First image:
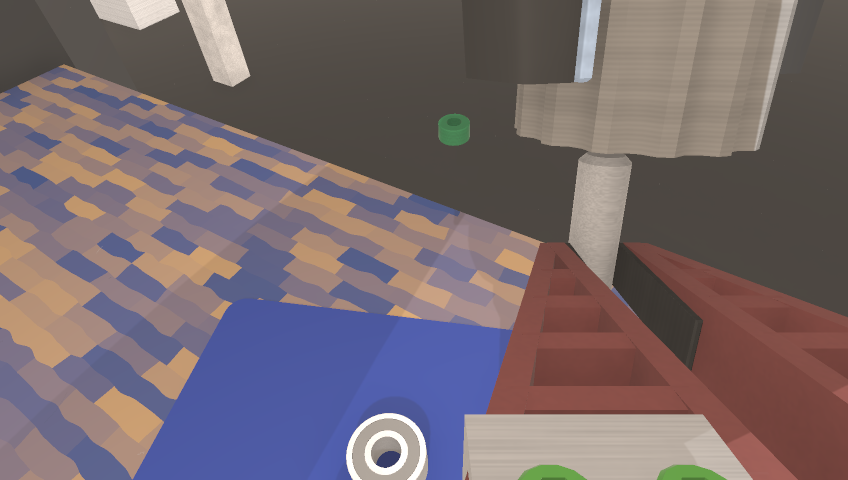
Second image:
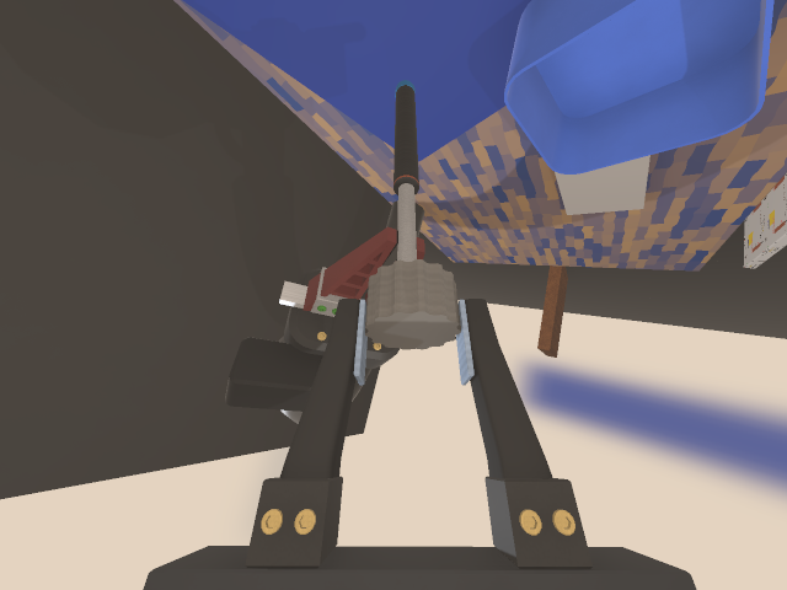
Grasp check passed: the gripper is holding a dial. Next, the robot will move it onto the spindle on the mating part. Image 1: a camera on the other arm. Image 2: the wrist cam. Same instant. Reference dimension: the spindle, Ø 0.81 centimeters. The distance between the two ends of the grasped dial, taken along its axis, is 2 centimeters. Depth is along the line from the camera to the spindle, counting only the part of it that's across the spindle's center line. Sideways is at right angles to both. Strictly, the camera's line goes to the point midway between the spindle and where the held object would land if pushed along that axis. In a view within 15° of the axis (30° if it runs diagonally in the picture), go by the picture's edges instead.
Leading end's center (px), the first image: (627, 133)
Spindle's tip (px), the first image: (606, 154)
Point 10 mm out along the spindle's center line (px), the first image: (615, 89)
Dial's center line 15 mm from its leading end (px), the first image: (644, 28)
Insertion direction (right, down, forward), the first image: [0.00, 0.93, 0.38]
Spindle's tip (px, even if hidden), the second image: (407, 275)
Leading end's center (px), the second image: (411, 286)
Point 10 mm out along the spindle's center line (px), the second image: (407, 297)
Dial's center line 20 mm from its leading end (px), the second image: (412, 332)
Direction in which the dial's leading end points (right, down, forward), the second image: [0.00, -0.85, 0.52]
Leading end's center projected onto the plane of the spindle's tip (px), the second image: (411, 278)
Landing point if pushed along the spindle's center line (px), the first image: (624, 155)

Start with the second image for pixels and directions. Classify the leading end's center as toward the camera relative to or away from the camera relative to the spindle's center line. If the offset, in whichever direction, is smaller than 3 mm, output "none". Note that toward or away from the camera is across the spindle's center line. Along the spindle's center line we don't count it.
none

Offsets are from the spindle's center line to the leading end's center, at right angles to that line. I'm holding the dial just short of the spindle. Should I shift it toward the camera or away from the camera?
I should shift it toward the camera.

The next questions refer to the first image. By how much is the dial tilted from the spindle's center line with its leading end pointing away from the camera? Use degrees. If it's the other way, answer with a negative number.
0

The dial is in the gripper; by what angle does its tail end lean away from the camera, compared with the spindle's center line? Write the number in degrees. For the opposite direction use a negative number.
0
